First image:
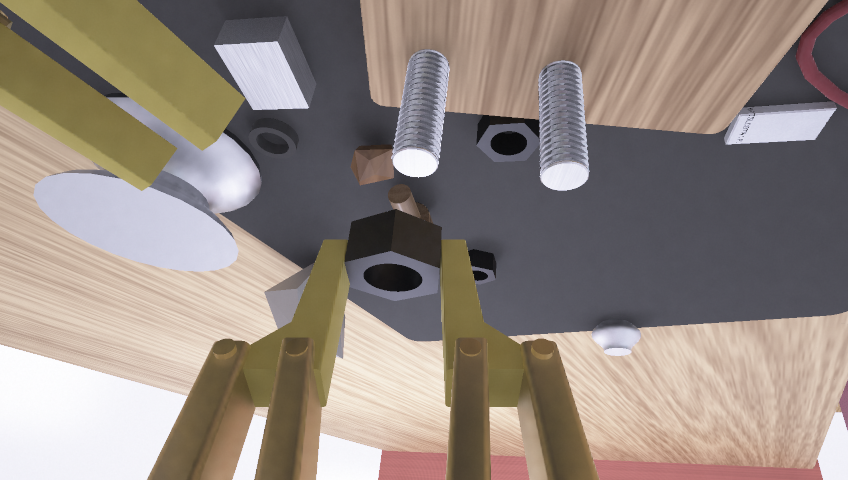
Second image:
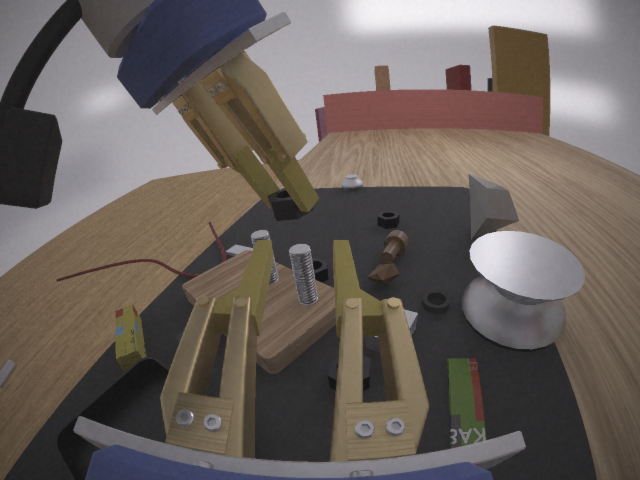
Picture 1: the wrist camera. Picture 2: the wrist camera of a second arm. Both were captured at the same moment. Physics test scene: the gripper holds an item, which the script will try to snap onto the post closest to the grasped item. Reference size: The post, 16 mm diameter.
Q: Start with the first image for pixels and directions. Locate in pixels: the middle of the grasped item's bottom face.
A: (397, 237)
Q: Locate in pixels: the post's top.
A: (414, 163)
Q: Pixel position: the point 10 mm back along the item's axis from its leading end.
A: (394, 267)
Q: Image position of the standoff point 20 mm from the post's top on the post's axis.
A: (407, 214)
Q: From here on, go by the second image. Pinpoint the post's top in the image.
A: (299, 248)
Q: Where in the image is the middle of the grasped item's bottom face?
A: (292, 212)
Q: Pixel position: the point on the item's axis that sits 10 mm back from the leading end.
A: (289, 198)
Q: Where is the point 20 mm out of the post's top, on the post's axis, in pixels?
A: (295, 223)
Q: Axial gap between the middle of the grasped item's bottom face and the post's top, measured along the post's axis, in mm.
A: 29.7 mm
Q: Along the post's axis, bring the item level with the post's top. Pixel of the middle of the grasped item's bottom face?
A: (299, 250)
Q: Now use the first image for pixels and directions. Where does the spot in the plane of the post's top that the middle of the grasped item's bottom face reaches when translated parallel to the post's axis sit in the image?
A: (409, 158)
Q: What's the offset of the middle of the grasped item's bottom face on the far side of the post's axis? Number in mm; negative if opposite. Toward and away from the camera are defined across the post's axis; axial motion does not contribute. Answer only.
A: -2.1
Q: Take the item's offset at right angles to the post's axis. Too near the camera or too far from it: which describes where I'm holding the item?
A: Too near the camera.
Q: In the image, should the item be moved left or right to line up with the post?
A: Right
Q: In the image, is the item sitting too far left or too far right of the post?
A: Left
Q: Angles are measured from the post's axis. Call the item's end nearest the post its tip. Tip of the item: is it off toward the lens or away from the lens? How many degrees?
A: Away from the lens, 3°
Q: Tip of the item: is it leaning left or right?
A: Left.
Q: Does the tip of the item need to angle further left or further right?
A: Further right
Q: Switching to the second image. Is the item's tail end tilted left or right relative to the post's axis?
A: Left
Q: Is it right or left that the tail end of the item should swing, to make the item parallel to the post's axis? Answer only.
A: Right
